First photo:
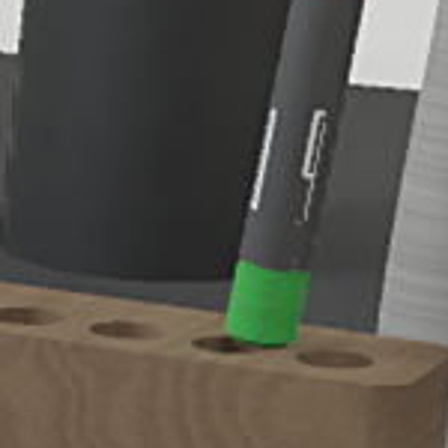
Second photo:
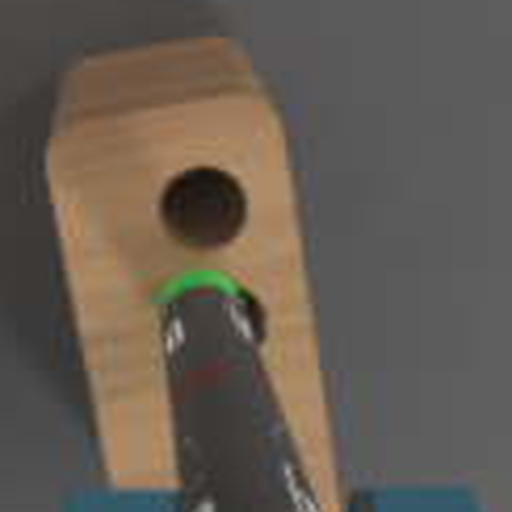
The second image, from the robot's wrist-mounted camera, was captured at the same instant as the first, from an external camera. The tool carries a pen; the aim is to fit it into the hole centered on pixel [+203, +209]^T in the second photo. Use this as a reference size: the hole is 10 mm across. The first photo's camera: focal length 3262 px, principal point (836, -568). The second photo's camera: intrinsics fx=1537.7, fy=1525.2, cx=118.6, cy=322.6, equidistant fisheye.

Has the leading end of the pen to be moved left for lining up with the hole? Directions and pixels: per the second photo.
no
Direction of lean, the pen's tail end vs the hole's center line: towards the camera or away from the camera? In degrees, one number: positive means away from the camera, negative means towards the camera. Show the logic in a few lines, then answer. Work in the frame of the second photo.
If it were straight, the pen would be seen about 18° from end-on
It's seen about 12° from end-on
Its tail end leans 18 - 12 = 6° towards the camera, so its leading end points away from the camera
Answer: -6
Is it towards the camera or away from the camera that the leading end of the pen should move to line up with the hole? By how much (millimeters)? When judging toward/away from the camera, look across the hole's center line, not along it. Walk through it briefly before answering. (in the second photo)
The second photo: leading end at (199, 307), hole at (203, 209)
The first photo: leading end at (259, 340), hole at (334, 359)
Let g be the gap along the axis, d the offset away from the second photo's camera, and s the offset to the right in the second photo
s ≈ -2.5 mm
In the second photo it looks 10.8 mm out along the axis: 0.25 g + 0.97 d + 0.03 s = 10.8
In the first photo it looks 1.8 mm out along the axis: 0.97 g + 0.07 d - 0.22 s = 1.8
Solving: g = 0.5 mm, d = 11.1 mm
Answer: towards, 11.1 mm
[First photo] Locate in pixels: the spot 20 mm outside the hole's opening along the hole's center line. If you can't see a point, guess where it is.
(350, 202)
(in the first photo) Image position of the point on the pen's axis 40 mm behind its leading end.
(321, 35)
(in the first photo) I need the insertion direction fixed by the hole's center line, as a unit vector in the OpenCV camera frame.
[-0.09, 0.99, -0.06]
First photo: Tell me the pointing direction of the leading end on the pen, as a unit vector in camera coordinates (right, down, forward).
[-0.20, 0.98, -0.02]
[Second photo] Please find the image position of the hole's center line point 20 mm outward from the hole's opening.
(214, 258)
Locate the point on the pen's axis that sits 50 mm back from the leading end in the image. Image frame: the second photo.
(228, 428)
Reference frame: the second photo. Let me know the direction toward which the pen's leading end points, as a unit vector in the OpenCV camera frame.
[0.00, -0.21, 0.98]
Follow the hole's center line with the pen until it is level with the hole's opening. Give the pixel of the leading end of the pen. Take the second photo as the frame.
(199, 305)
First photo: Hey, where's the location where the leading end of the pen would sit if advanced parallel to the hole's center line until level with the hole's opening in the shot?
(258, 344)
